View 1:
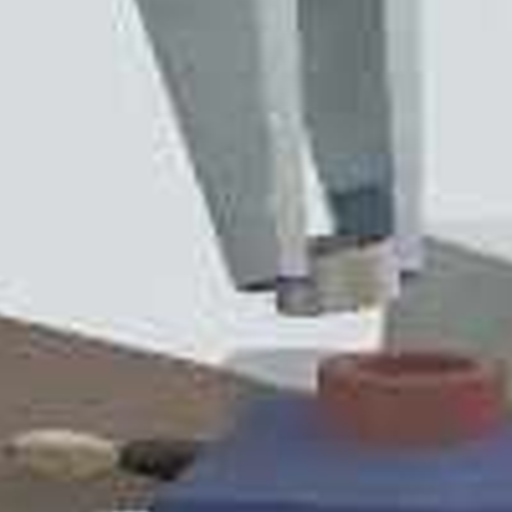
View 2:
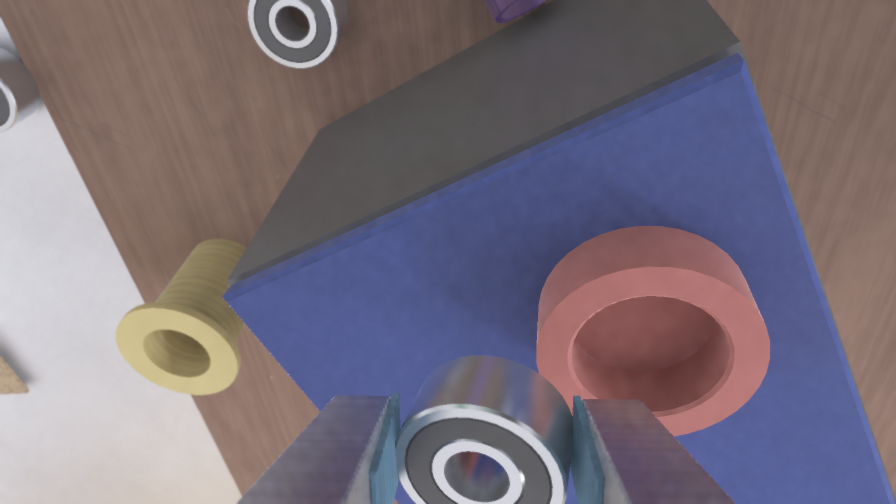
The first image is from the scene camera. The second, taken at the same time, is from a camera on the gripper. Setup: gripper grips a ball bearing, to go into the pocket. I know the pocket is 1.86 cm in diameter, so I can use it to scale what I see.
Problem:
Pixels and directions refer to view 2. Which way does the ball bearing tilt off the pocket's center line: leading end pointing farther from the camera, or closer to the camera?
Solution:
Farther
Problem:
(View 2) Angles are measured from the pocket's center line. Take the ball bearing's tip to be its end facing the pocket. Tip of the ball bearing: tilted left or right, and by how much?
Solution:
Right by 6°
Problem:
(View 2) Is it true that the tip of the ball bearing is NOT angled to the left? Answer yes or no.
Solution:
yes
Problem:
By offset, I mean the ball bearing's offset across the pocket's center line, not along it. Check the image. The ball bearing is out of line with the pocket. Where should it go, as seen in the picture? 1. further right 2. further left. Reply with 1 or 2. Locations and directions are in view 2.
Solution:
1
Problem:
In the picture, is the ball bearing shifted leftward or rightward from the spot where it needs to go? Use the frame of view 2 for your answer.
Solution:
It's shifted leftward.
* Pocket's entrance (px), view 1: [411, 364]
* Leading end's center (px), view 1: [337, 301]
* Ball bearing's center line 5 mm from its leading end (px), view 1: [332, 267]
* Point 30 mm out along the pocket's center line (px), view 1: [412, 158]
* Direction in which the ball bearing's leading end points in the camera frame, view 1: [0.14, 0.96, 0.25]
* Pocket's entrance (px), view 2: [648, 360]
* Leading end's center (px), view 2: [493, 421]
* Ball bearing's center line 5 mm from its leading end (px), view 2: [483, 453]
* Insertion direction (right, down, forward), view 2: [0.15, -0.52, 0.84]
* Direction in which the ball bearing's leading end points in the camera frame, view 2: [0.27, -0.44, 0.86]
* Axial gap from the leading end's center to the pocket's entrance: 11.7 mm
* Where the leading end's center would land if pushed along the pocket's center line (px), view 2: [501, 352]
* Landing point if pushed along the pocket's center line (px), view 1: [337, 383]
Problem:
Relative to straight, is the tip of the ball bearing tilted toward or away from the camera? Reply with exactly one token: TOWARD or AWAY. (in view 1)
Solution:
AWAY
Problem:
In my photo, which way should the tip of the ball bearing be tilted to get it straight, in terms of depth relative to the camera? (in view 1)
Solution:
Toward the camera
